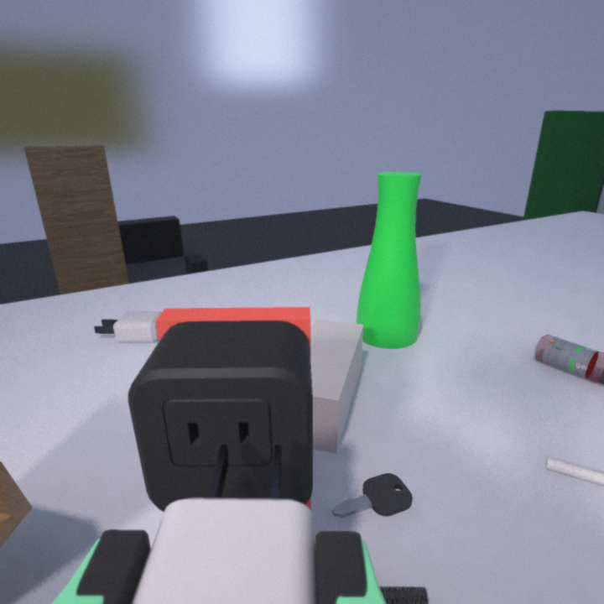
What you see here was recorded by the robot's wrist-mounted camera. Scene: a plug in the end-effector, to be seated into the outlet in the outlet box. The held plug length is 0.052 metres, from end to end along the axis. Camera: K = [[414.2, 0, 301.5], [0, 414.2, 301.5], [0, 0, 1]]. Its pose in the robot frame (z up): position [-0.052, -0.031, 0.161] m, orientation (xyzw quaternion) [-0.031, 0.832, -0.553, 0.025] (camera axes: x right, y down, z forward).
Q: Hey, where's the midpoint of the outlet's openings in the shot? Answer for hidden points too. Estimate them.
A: [219, 434]

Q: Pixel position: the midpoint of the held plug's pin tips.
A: [251, 453]

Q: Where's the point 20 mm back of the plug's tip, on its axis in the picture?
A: [240, 529]

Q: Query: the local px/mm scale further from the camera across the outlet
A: 3.1

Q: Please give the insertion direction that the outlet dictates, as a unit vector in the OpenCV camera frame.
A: [-0.01, -0.39, 0.92]

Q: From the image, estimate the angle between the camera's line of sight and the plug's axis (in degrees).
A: 44

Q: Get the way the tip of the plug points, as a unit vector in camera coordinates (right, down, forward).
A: [0.00, -0.40, 0.92]

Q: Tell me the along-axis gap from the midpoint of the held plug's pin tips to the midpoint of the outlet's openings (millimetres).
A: 6.9

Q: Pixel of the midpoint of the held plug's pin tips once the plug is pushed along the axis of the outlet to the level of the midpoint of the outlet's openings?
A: [254, 434]

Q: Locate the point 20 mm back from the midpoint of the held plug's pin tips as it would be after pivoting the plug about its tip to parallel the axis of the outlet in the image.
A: [241, 528]

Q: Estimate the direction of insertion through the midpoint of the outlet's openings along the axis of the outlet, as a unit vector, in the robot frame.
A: [0.09, -1.00, 0.00]

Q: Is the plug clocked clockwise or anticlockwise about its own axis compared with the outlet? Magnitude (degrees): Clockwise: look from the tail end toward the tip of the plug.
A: 2° clockwise

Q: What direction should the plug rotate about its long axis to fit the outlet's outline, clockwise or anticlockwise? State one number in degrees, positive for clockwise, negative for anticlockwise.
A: -2

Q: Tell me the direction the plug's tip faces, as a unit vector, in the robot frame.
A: [0.08, -1.00, 0.01]

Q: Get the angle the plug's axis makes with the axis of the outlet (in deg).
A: 1
